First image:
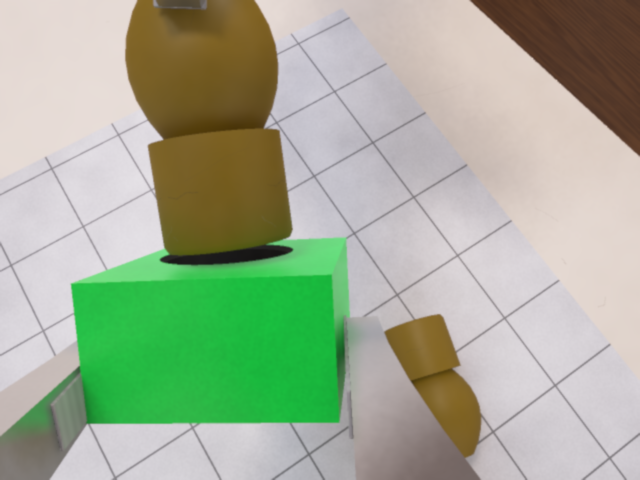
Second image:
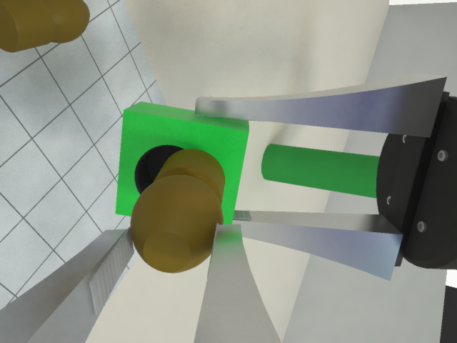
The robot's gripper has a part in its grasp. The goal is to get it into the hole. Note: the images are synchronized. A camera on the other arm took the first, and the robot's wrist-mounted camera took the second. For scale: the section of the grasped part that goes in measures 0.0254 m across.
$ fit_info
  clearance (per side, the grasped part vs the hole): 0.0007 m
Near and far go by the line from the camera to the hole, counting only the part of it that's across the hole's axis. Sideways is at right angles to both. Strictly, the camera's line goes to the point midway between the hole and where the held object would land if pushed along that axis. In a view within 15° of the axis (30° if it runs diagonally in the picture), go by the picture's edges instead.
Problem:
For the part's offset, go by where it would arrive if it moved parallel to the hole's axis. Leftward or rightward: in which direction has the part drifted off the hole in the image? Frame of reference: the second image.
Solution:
Rightward

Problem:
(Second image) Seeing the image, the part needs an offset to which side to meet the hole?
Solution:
The left

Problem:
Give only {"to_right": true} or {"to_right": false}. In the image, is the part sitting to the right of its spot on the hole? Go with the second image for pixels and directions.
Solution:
{"to_right": true}

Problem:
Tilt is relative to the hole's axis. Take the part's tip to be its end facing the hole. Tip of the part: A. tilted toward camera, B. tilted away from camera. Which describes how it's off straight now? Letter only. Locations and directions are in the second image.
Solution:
A

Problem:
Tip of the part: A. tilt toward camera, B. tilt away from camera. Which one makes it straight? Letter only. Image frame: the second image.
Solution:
B

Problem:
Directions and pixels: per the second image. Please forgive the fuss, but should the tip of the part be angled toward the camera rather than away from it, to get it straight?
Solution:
No

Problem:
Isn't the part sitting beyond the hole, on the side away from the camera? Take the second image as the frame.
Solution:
No

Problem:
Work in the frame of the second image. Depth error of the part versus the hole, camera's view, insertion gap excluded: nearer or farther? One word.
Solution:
nearer

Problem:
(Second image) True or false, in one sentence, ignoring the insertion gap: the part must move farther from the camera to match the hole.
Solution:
True, it must move farther from the camera.
